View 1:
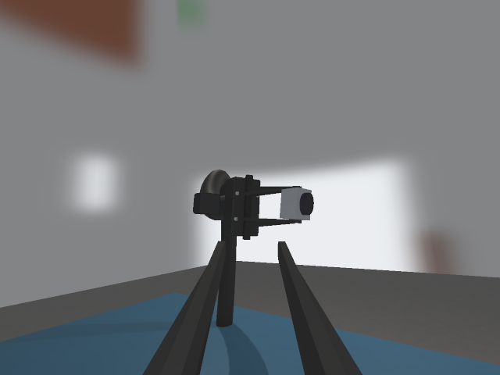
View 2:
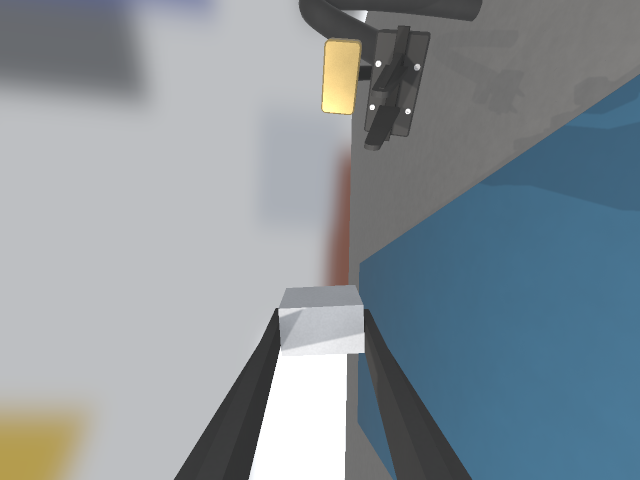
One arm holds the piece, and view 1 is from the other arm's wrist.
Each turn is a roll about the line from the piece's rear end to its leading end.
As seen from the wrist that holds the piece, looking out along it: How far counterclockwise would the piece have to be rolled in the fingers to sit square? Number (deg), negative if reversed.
-3.3
